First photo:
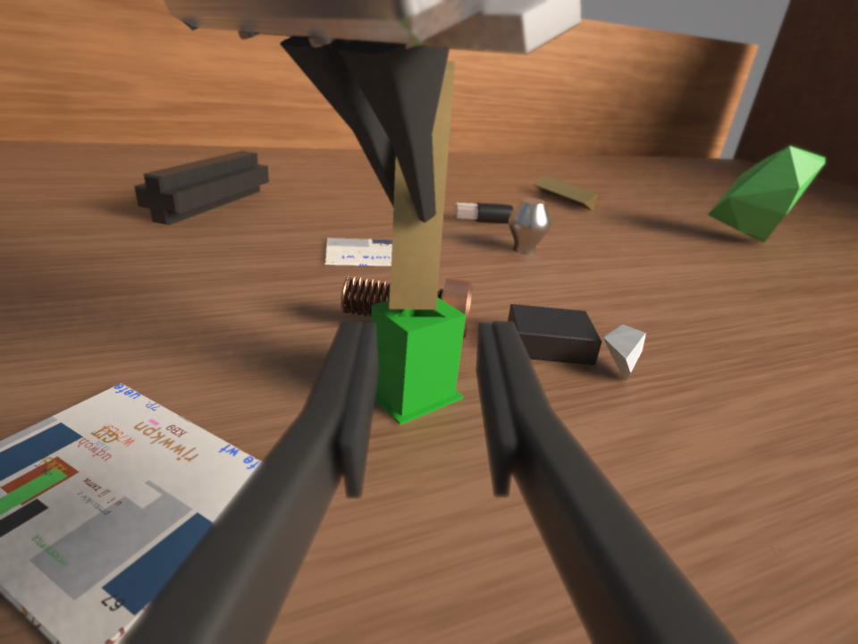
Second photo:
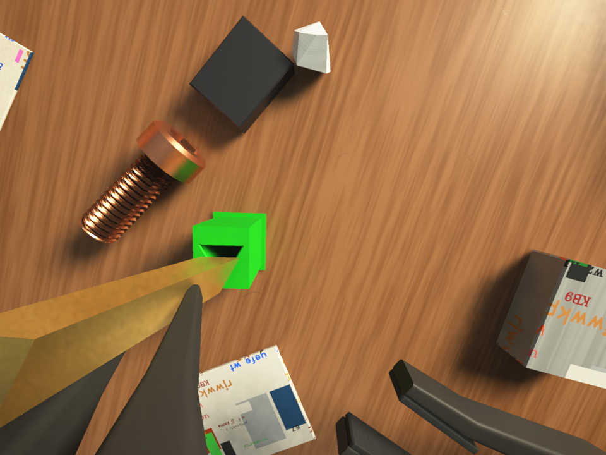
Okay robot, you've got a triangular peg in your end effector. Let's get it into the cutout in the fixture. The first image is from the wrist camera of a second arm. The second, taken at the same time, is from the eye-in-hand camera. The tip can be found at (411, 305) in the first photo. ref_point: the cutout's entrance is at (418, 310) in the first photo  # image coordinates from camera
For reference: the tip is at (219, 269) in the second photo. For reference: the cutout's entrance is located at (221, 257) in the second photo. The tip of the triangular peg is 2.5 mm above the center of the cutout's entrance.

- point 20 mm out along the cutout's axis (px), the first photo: (423, 249)
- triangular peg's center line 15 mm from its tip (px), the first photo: (413, 256)
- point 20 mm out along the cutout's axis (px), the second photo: (202, 274)
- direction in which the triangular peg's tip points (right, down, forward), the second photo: [0.14, -0.04, 0.99]
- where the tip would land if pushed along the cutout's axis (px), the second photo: (221, 267)
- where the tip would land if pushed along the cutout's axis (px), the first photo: (410, 312)
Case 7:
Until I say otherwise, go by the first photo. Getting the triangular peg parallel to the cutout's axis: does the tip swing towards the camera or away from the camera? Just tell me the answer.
away
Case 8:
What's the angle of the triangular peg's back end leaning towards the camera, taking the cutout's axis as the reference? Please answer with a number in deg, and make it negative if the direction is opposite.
-10
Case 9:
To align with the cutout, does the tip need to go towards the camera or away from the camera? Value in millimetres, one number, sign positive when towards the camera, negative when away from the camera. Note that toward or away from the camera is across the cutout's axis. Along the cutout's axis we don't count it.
-2.2
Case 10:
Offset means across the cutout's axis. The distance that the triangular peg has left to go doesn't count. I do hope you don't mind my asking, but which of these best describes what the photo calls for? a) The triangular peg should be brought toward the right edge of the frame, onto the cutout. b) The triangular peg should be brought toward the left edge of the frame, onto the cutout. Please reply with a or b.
a
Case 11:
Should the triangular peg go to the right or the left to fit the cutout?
It should go to the right.
